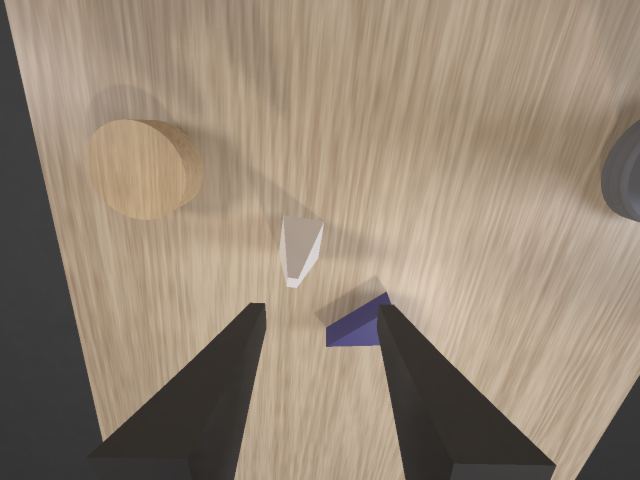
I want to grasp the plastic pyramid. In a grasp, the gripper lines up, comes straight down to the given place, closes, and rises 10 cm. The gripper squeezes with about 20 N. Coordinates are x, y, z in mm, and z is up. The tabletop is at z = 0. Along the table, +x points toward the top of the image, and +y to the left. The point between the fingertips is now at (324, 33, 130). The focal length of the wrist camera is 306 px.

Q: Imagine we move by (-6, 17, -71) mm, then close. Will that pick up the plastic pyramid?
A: Yes

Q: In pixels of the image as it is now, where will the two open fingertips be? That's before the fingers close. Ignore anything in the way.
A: (259, 260) and (334, 260)

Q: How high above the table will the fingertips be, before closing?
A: 59 mm

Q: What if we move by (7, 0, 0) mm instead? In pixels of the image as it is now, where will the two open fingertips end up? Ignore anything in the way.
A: (265, 302) and (378, 303)

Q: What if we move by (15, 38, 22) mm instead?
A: (153, 314) and (289, 316)

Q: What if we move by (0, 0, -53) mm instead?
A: (281, 264) and (363, 265)

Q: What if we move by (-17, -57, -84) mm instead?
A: (365, 267) and (435, 267)

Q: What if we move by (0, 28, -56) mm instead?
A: (236, 262) and (317, 263)

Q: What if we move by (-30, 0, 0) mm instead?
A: (269, 365) and (373, 366)

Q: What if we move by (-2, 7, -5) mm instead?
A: (253, 312) and (360, 313)

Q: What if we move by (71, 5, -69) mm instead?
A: (269, 142) and (357, 142)
